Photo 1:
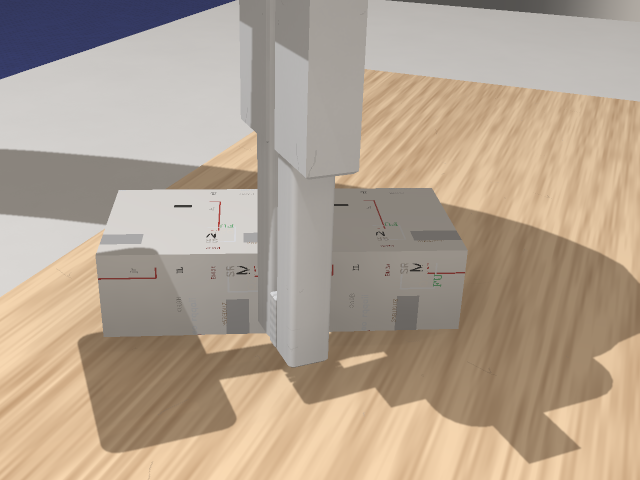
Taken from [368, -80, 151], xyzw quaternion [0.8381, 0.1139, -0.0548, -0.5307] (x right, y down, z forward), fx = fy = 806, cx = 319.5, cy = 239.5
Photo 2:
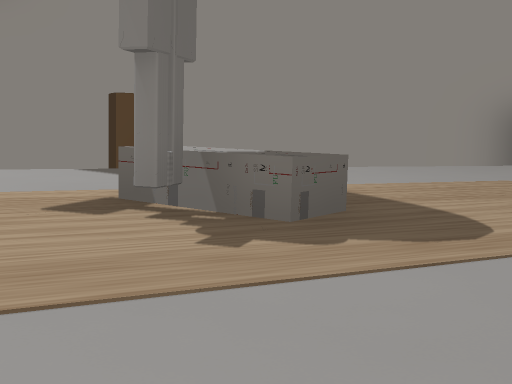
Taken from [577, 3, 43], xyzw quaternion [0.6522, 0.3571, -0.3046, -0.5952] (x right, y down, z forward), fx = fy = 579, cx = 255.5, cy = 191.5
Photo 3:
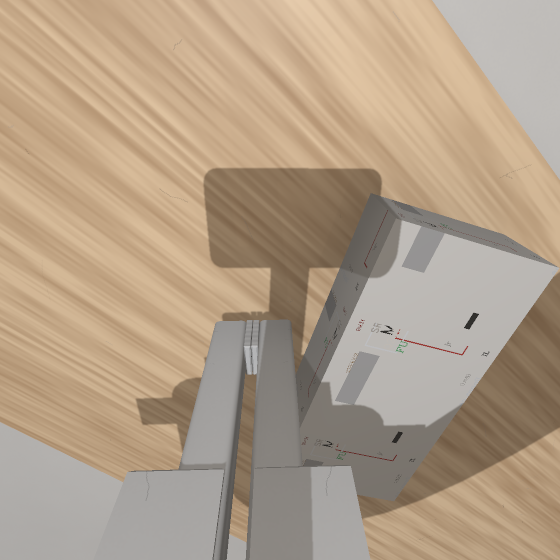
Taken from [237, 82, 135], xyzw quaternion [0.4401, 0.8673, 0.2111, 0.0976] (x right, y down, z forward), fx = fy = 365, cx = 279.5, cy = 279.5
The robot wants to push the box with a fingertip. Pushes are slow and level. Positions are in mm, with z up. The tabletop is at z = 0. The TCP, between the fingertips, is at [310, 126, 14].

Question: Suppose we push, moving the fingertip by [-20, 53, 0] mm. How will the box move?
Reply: It slides along with almost no turn.

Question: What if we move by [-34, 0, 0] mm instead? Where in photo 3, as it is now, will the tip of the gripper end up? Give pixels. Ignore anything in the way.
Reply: [307, 270]

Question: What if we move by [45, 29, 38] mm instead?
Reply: [244, 510]
